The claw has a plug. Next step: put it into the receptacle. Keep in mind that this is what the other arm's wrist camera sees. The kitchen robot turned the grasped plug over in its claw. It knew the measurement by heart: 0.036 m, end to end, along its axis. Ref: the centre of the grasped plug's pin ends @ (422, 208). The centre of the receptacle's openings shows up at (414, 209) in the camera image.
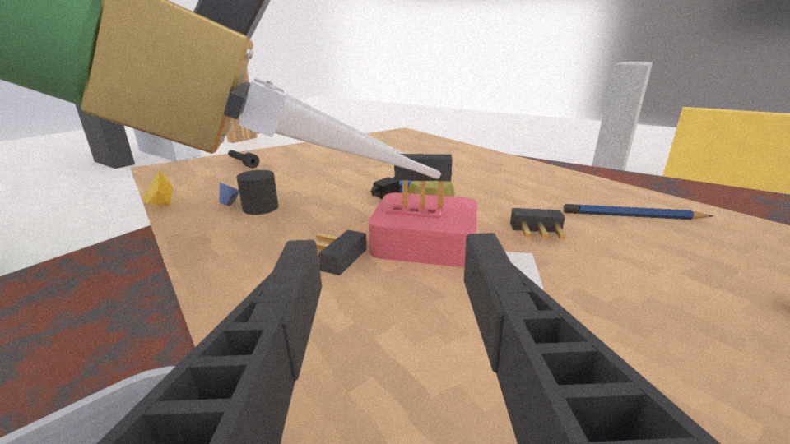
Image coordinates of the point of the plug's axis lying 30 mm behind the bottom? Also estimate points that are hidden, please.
(423, 165)
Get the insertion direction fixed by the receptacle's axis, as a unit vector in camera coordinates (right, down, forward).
[0.00, 0.91, 0.42]
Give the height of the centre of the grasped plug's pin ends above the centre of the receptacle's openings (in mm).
3.0 mm
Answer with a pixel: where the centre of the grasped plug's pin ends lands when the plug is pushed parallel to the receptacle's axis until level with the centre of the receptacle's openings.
(422, 212)
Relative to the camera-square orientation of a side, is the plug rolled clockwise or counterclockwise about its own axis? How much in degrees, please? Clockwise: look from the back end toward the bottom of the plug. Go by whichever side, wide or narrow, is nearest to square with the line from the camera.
clockwise, 1 degree
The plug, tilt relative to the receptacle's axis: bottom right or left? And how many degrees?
right, 1 degree
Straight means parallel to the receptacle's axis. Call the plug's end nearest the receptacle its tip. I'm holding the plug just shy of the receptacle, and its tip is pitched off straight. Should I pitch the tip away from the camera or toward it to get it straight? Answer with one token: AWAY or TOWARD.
AWAY
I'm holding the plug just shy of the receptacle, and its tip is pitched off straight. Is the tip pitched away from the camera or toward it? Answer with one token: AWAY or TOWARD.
TOWARD
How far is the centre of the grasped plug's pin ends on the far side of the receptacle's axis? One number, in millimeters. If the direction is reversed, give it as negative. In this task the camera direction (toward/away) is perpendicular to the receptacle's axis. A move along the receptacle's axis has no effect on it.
-4.8
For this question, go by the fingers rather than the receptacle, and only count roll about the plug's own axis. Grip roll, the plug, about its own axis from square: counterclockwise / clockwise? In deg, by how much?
clockwise, 22 degrees
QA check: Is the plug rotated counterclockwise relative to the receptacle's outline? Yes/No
Yes
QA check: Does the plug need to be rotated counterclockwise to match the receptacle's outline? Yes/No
No
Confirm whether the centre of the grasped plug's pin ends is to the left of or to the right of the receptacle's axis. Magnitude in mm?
right, 5.9 mm
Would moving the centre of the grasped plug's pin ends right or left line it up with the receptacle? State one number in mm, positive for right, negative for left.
-5.9
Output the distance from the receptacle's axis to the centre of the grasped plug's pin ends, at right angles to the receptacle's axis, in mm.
7.6 mm
